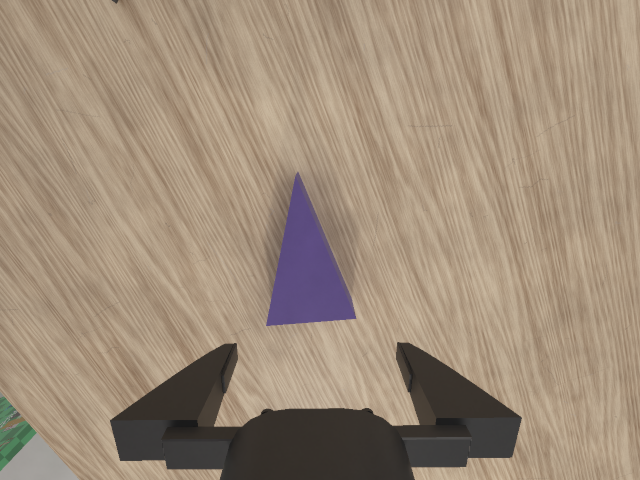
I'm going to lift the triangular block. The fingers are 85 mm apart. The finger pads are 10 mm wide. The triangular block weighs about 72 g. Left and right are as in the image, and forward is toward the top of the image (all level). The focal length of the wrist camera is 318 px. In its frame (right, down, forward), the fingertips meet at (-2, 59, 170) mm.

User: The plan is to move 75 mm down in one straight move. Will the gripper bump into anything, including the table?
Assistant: Yes

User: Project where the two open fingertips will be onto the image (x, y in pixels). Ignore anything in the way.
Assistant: (261, 287) and (372, 287)
